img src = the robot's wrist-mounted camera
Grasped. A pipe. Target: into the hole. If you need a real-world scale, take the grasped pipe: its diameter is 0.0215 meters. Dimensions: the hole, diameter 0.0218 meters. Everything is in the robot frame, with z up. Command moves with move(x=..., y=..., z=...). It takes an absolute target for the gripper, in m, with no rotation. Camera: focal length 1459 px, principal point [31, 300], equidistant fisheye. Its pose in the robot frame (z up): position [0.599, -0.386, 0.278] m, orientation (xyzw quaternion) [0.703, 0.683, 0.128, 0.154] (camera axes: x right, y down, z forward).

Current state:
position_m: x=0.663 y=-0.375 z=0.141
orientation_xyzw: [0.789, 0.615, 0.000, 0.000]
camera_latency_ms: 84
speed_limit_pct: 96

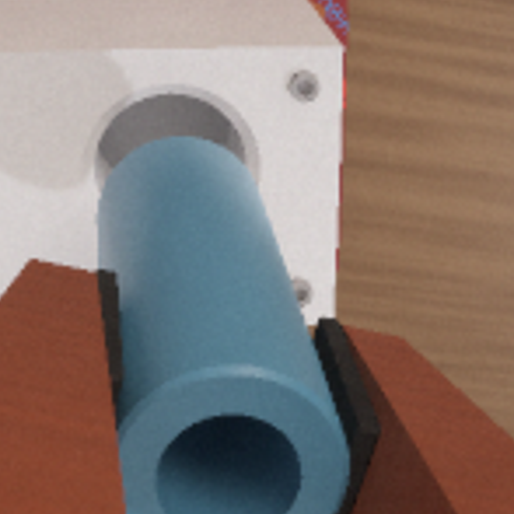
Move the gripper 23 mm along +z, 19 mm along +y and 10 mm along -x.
move(x=0.653, y=-0.356, z=0.164)

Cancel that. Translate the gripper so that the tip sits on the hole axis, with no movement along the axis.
move(x=0.663, y=-0.375, z=0.141)
